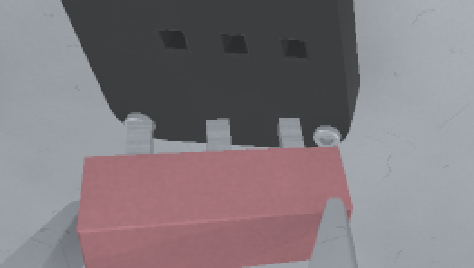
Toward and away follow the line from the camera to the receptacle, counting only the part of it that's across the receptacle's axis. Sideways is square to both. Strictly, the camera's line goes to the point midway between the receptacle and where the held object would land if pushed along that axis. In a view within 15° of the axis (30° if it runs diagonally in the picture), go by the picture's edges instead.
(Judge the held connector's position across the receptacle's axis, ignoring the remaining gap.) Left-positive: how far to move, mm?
3.3 mm

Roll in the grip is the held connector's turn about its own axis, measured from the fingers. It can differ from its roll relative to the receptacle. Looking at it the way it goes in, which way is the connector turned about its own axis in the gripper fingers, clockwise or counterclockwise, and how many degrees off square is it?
18° clockwise

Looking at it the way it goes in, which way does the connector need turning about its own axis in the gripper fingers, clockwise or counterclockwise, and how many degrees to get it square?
18° counterclockwise

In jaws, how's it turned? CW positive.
+18°

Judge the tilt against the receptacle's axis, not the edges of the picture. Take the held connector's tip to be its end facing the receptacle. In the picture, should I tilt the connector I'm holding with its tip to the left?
No

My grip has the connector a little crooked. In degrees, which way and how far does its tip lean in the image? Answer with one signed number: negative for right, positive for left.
17°

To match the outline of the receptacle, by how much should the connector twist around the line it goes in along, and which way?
Anticlockwise, 11°.

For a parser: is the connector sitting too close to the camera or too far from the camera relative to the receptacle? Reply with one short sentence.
It is too close to the camera.

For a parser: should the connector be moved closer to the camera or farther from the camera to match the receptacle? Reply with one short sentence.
It should be moved farther from the camera.
